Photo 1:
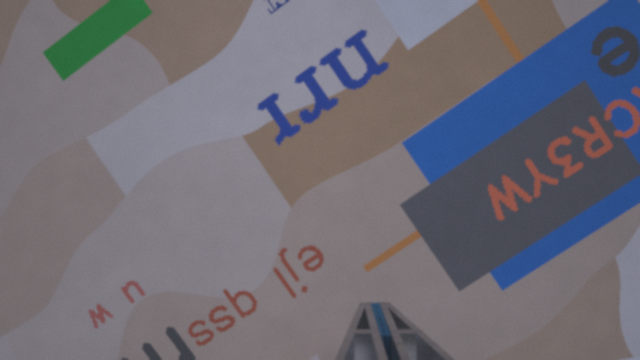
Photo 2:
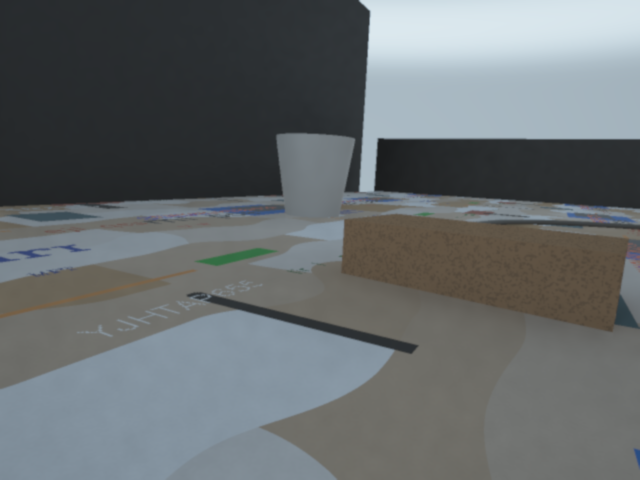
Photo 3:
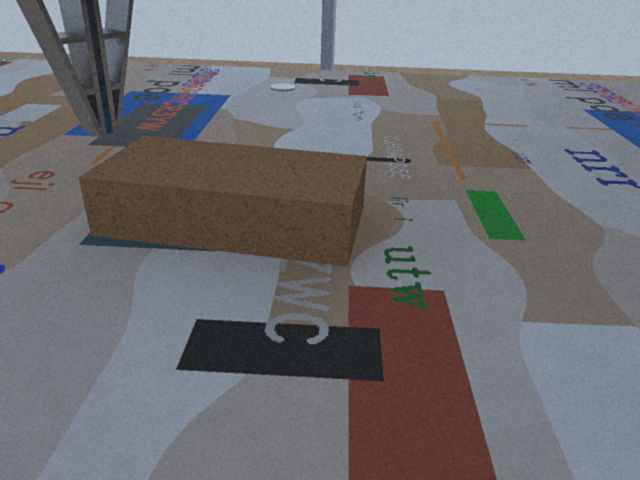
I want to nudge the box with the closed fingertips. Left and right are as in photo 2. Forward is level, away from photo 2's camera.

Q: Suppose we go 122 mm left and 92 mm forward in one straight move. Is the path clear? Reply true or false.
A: true
